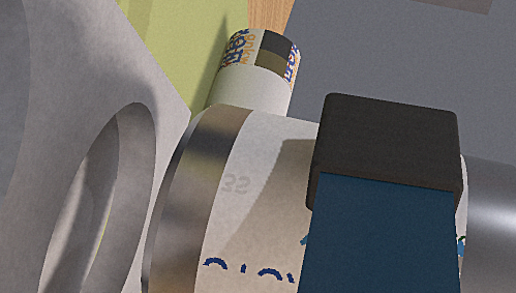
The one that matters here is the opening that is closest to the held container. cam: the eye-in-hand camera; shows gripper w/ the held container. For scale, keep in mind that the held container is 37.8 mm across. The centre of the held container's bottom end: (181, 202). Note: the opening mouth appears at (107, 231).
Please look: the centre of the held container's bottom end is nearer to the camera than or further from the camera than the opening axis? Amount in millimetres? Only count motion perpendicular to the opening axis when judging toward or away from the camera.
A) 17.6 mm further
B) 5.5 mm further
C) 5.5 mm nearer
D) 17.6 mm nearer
B
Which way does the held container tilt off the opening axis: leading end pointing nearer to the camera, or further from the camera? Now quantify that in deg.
Further, 1.2°
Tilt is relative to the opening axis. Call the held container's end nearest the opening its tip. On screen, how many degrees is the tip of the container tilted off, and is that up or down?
2.2°, up
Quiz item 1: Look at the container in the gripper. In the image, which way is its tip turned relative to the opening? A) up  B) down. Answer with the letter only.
A
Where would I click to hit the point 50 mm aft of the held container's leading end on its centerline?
(449, 257)
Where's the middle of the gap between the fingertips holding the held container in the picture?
(366, 222)
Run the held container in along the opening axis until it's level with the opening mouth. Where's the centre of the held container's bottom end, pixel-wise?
(128, 193)
